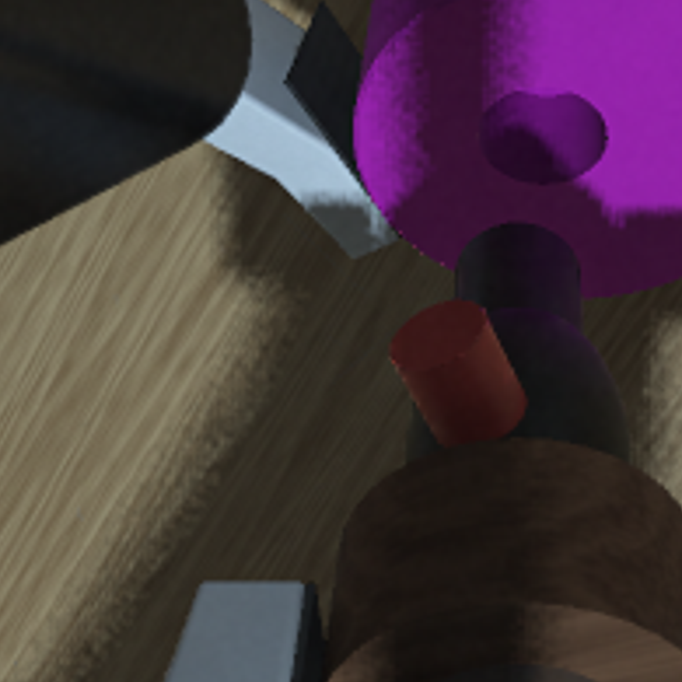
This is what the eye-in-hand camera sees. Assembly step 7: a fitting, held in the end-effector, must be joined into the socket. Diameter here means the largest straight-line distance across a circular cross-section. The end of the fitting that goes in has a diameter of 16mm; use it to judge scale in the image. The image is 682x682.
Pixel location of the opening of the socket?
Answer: x=542, y=137
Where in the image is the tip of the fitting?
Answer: x=517, y=272
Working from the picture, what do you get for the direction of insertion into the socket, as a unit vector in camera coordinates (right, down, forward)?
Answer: [0.04, -0.83, 0.55]
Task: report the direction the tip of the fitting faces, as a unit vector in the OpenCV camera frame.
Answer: [0.01, -0.68, 0.73]
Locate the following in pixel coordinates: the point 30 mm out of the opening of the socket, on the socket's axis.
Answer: x=536, y=302
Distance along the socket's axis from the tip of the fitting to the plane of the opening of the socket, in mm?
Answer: 27 mm
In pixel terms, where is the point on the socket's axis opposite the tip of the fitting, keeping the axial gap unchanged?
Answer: x=537, y=282
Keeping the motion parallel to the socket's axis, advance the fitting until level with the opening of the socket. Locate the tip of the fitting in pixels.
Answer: x=524, y=127
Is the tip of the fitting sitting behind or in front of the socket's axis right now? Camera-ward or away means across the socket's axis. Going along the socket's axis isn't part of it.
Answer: In front
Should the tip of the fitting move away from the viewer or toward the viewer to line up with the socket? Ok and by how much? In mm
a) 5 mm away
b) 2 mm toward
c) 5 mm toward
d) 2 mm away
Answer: d
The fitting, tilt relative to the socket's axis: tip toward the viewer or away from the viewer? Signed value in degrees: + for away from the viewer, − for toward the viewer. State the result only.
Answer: +13
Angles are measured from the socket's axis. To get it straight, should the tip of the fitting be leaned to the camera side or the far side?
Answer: Lean it 13° to the camera side.
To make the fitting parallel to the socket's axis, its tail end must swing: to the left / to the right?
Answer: Left
